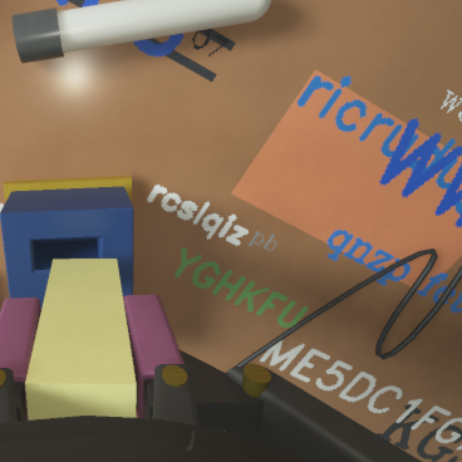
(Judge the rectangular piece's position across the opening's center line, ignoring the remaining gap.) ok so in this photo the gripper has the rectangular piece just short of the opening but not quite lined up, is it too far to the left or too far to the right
too far to the right

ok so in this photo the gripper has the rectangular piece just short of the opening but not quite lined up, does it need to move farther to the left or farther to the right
farther to the left

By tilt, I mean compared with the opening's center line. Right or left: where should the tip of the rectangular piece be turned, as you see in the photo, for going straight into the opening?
left

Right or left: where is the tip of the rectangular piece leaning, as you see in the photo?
right

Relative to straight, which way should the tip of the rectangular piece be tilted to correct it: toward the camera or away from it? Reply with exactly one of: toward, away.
toward

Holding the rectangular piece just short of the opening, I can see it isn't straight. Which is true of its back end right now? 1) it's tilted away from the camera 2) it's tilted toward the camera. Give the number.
2

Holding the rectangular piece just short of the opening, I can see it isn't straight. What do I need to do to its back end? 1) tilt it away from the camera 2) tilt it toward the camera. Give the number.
1
